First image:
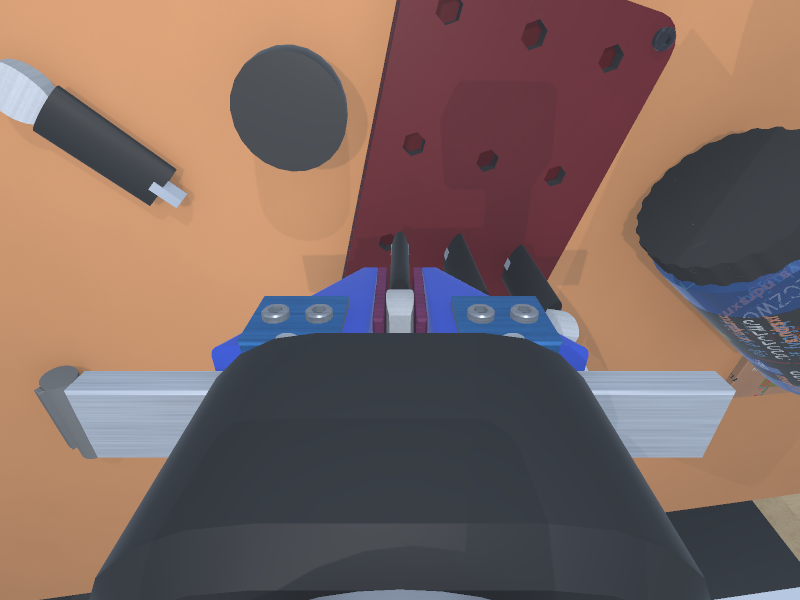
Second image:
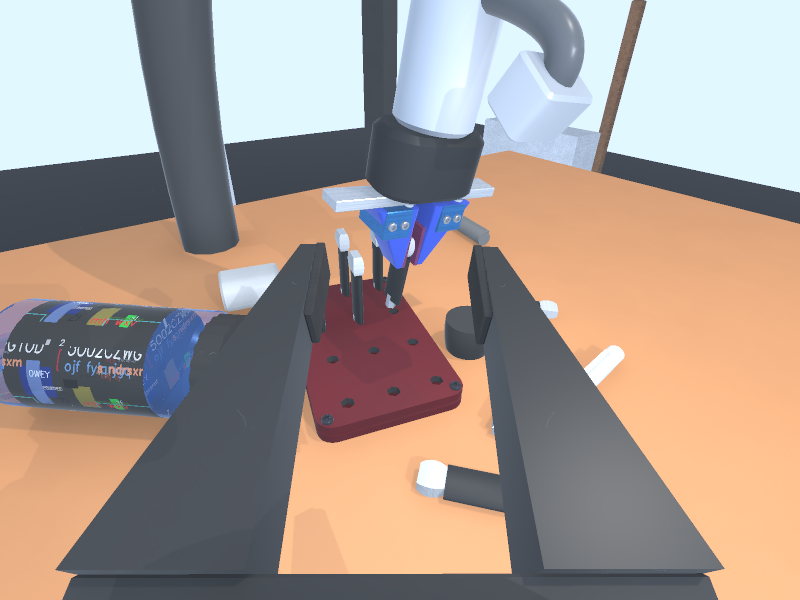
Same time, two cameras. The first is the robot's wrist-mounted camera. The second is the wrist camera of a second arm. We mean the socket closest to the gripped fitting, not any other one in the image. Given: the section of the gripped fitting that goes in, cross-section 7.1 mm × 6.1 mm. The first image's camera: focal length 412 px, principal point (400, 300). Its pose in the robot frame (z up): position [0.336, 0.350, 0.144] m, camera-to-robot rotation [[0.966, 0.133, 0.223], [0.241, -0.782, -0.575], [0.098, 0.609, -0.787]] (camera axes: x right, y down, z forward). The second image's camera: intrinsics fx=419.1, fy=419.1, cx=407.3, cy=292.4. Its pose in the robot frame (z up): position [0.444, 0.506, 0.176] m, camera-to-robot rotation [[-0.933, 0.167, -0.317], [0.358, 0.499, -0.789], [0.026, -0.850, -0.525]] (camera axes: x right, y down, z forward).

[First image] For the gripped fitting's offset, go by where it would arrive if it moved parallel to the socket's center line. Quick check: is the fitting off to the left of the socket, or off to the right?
It's off to the right.
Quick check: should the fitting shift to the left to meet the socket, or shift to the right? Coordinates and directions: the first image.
It should shift to the left.
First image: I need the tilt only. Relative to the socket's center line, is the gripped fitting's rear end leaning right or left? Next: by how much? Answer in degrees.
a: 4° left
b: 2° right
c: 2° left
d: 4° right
a
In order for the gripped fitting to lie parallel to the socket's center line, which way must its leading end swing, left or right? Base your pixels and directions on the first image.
Left
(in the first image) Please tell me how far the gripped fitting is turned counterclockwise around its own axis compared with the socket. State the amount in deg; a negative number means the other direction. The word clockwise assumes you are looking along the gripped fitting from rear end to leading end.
14
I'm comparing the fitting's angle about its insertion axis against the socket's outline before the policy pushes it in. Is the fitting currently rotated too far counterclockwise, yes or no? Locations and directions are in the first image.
Yes.
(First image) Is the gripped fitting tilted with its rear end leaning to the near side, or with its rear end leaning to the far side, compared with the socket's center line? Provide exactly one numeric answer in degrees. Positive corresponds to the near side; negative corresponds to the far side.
10
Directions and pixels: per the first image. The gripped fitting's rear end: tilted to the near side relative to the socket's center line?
Yes
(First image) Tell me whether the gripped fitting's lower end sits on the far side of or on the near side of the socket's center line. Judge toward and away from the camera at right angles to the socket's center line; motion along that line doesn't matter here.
Near side
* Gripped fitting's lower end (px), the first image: (400, 248)
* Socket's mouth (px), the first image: (388, 242)
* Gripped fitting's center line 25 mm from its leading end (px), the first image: (400, 279)
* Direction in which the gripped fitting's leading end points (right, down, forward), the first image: [0.00, -0.48, 0.88]
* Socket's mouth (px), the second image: (393, 311)
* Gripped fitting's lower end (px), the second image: (390, 305)
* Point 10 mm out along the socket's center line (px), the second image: (393, 299)
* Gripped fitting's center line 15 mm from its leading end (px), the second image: (394, 287)
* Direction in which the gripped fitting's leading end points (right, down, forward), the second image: [-0.19, 0.79, 0.58]
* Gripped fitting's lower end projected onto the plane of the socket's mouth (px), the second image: (390, 313)
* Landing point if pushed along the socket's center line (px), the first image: (398, 239)
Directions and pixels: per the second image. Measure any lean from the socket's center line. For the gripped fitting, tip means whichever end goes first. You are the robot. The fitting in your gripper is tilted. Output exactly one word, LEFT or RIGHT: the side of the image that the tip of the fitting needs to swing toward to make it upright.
RIGHT
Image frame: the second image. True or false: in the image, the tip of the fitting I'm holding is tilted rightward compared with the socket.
False
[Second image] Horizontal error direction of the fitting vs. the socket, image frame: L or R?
L
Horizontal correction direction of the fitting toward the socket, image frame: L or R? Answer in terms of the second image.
R
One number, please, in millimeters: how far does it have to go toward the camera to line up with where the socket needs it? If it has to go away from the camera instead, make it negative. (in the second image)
-3.0 mm
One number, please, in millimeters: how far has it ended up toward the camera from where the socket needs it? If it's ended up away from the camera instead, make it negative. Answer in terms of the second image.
+3.0 mm
